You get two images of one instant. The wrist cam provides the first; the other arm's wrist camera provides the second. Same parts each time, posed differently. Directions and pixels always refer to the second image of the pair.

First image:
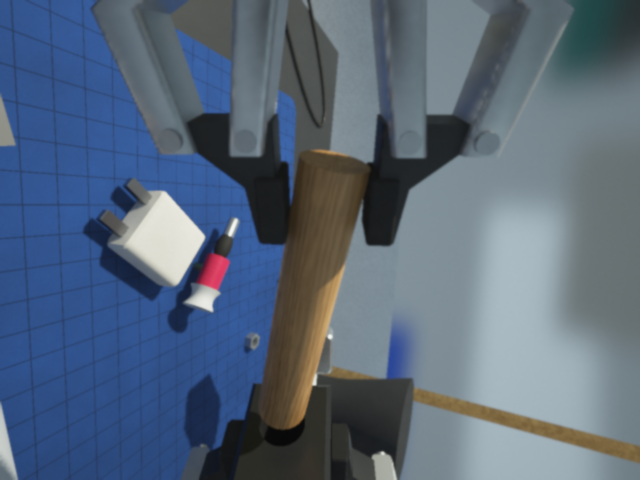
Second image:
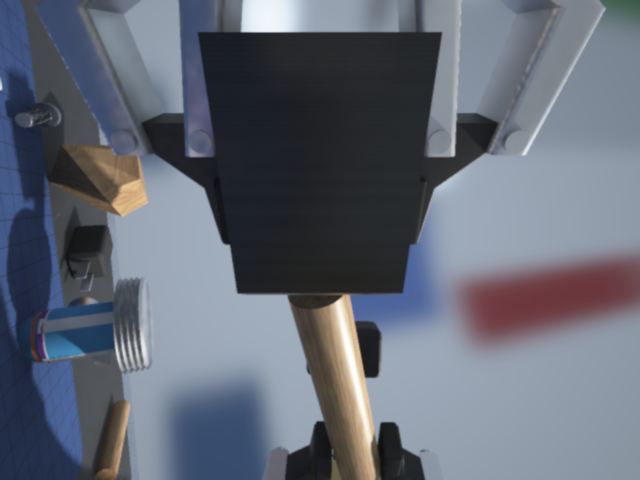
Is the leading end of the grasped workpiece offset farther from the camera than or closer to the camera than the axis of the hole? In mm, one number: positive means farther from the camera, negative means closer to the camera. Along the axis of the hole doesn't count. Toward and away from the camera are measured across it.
1.5
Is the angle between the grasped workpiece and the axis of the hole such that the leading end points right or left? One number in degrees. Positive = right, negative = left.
-11
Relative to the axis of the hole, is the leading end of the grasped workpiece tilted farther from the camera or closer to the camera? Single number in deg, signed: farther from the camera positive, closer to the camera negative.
1

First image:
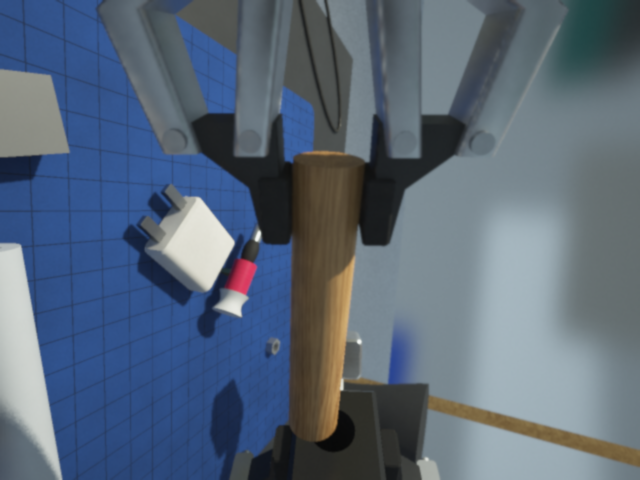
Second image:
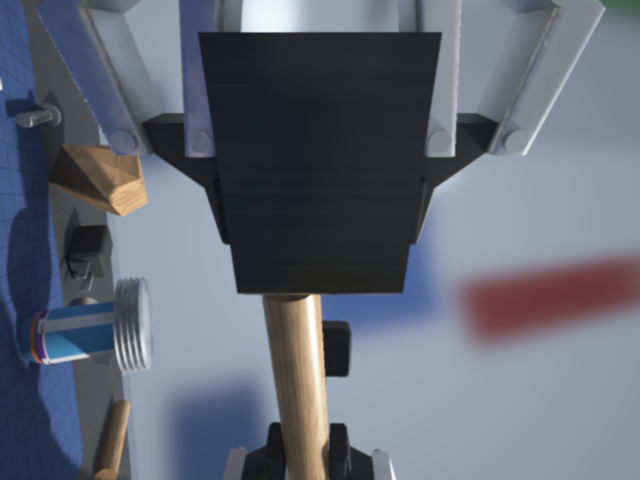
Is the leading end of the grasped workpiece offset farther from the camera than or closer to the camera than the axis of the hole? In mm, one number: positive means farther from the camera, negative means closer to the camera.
5.4
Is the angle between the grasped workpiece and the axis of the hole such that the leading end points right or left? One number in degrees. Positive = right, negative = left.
-2
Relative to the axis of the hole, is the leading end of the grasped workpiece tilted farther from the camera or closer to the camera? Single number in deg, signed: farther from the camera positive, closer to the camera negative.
3

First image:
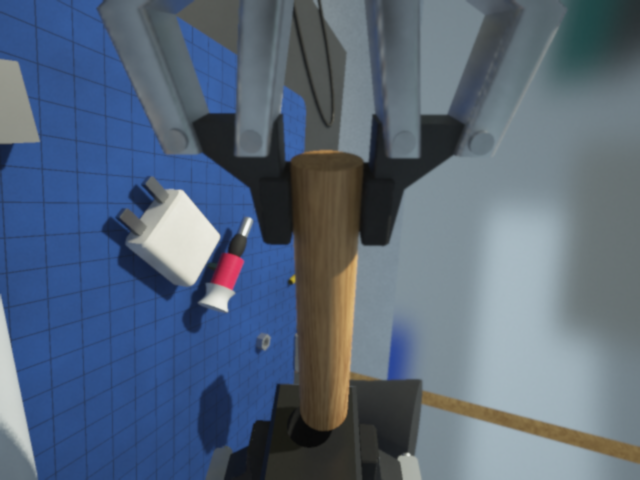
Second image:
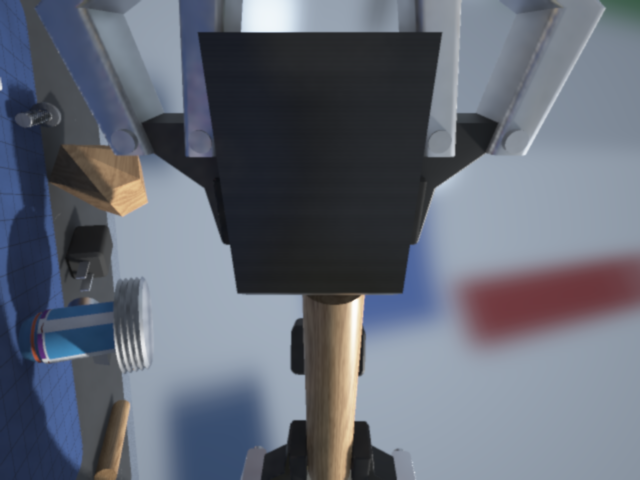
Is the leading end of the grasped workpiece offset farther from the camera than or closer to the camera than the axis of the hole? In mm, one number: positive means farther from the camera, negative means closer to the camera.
-0.2
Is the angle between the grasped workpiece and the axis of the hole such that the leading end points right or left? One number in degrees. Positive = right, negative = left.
0
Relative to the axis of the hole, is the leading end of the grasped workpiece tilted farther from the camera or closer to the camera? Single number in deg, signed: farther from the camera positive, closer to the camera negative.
0
